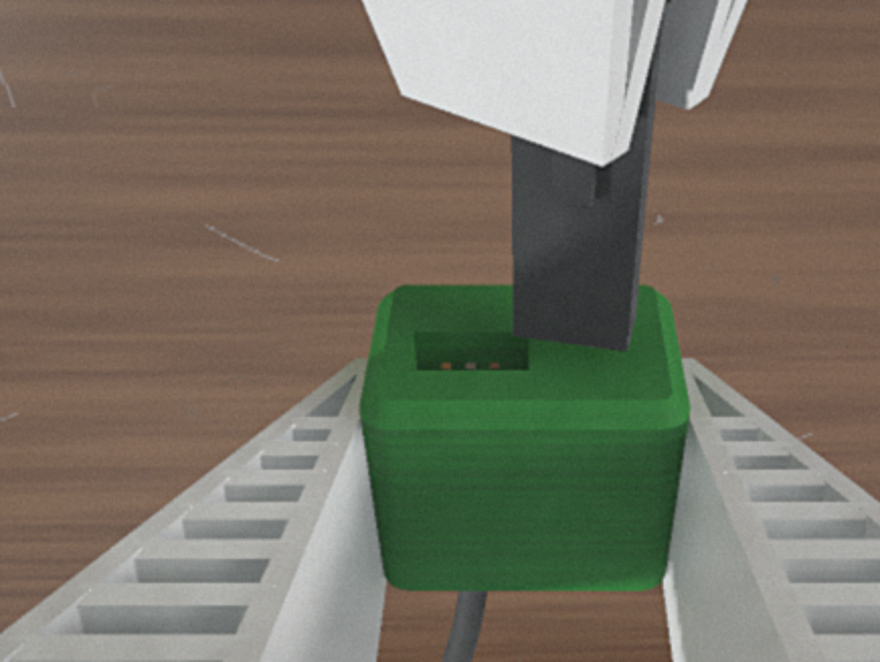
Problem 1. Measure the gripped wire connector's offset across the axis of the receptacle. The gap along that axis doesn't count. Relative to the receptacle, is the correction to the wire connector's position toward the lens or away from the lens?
Away from the lens
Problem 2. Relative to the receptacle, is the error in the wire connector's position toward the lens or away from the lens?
Toward the lens
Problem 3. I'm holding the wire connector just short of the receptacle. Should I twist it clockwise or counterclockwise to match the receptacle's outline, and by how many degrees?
Counterclockwise, 13.0 degrees.
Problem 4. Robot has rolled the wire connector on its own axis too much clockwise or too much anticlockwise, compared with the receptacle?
clockwise
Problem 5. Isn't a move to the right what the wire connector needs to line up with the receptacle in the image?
No
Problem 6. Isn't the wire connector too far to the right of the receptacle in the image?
Yes
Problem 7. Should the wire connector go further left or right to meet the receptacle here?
left
